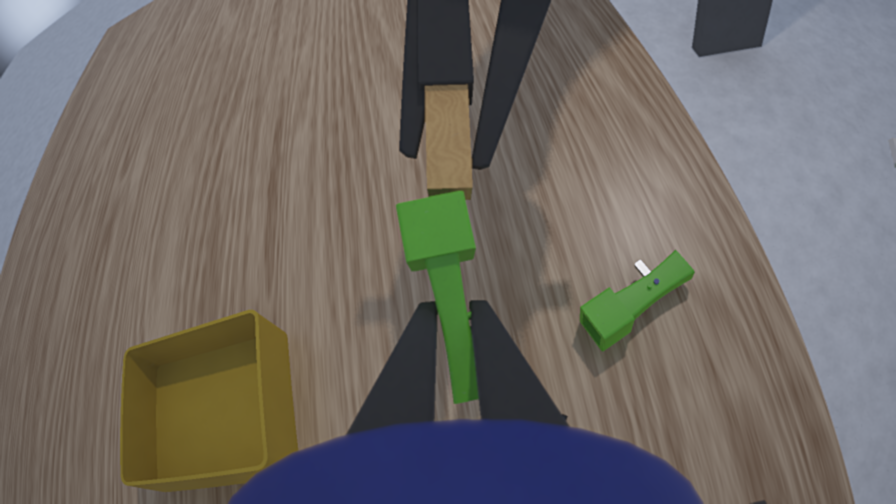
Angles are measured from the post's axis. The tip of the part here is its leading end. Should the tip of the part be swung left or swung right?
It should be swung right.

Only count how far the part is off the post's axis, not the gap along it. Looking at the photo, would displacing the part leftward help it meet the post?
No

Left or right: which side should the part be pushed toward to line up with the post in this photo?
right

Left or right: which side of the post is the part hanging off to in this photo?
left
